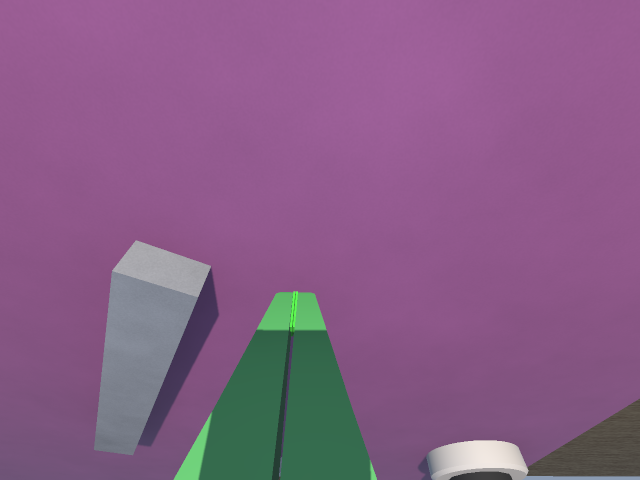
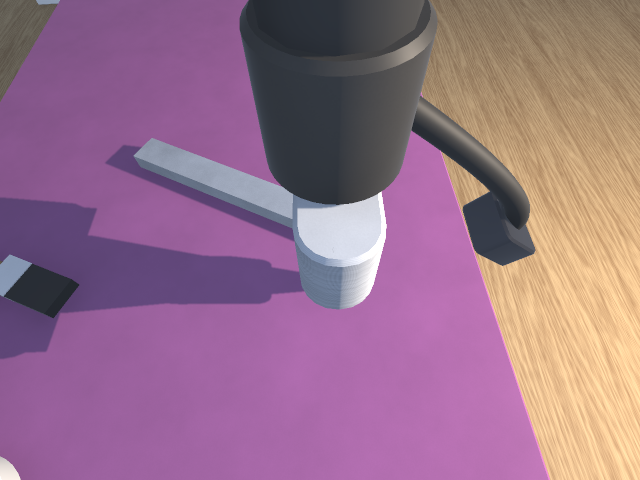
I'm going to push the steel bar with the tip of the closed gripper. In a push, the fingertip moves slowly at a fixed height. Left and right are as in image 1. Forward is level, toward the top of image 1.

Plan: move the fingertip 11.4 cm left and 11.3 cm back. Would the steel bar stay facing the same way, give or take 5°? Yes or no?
Yes

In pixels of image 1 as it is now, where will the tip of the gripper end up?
(138, 401)
